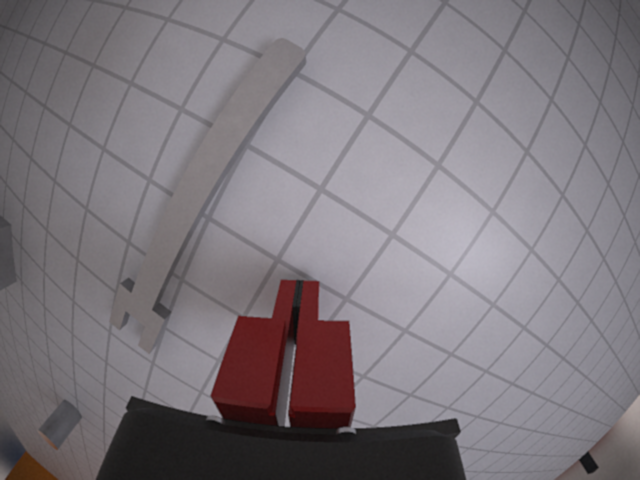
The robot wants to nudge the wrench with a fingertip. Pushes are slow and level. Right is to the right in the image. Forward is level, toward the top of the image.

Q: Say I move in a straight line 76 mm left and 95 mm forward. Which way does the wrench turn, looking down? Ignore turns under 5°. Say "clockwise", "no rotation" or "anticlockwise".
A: anticlockwise

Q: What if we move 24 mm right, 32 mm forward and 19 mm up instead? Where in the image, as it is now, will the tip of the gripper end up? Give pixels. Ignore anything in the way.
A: [359, 246]
